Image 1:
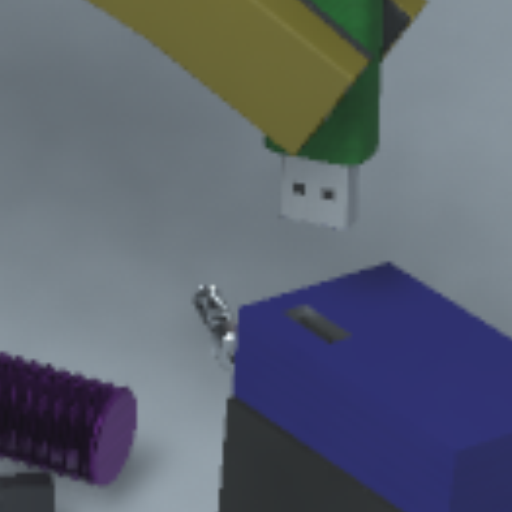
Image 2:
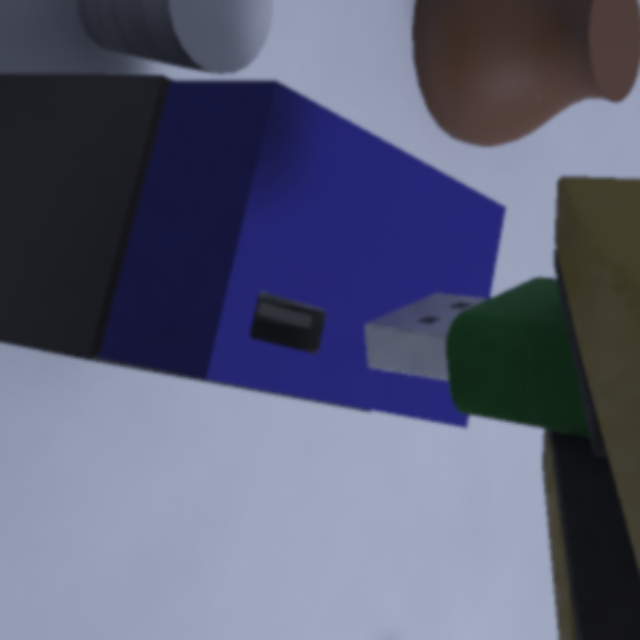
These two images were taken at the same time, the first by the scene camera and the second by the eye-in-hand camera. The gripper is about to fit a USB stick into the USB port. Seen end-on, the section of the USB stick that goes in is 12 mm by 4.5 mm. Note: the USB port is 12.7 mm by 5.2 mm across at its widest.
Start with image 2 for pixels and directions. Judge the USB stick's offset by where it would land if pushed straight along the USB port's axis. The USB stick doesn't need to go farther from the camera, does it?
Yes, it does.
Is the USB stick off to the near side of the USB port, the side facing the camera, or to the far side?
near
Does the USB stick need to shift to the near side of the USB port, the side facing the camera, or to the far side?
far
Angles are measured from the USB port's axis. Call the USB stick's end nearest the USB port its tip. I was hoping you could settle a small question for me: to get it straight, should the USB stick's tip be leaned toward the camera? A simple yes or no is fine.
Yes
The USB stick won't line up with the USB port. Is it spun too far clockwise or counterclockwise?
It's spun 26° too far counterclockwise.
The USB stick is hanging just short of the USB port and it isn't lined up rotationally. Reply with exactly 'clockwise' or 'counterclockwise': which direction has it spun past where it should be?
counterclockwise
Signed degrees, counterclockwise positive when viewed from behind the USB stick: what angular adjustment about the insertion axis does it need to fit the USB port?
-26
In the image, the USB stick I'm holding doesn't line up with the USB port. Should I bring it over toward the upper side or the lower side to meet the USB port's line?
lower
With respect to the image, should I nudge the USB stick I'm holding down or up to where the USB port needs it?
down
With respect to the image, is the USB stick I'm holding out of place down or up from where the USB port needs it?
up
